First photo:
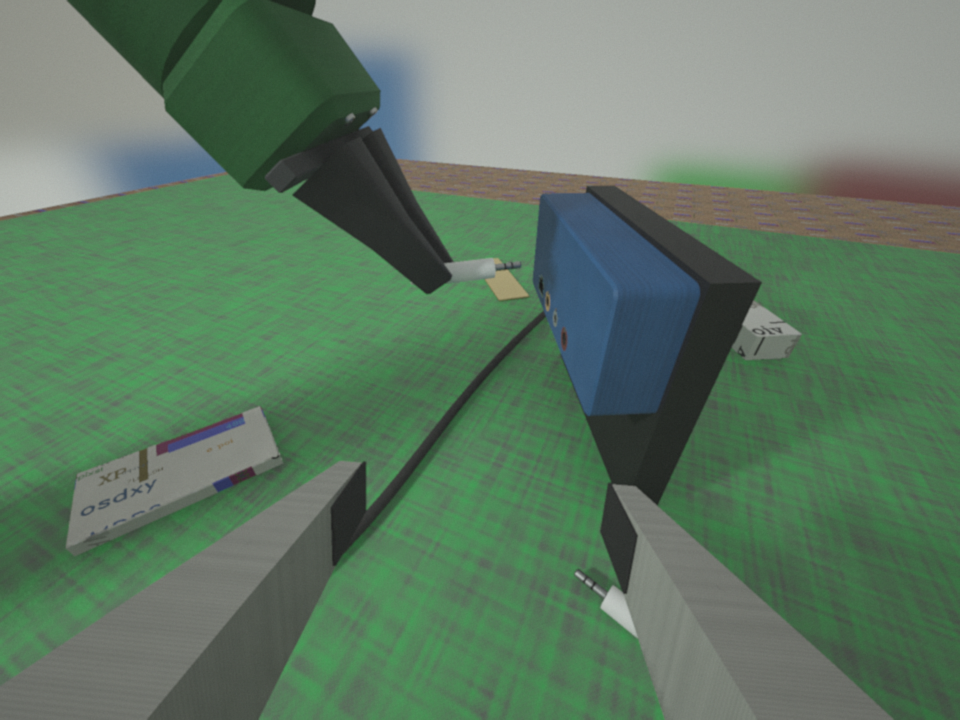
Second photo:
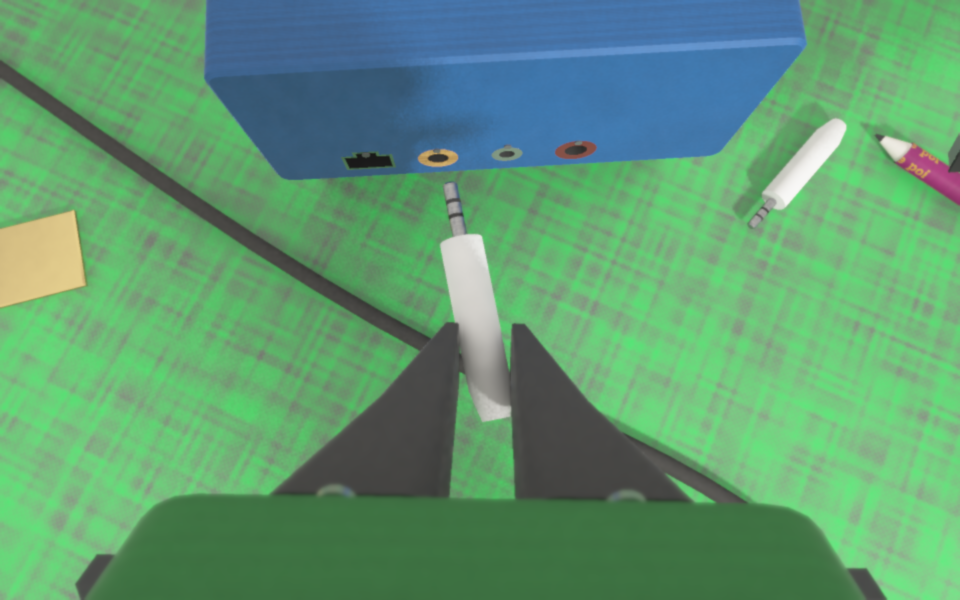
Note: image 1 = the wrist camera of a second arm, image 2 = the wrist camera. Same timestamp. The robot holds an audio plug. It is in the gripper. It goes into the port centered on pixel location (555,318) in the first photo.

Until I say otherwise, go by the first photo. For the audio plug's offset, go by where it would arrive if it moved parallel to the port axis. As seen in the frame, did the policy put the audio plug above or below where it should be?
Above
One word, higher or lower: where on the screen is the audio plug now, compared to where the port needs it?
higher
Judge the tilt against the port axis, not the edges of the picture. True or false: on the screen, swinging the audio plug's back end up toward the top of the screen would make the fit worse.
False
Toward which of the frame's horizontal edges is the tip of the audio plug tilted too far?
Toward the top edge
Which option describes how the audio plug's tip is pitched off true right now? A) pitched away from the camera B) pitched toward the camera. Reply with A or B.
A
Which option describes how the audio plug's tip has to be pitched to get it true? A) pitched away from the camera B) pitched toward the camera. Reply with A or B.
B
